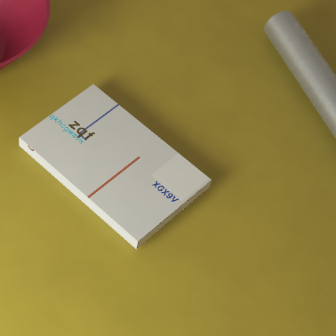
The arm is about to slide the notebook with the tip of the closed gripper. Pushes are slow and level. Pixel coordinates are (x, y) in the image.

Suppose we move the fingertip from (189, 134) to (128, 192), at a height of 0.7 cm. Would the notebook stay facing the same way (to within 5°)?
No.
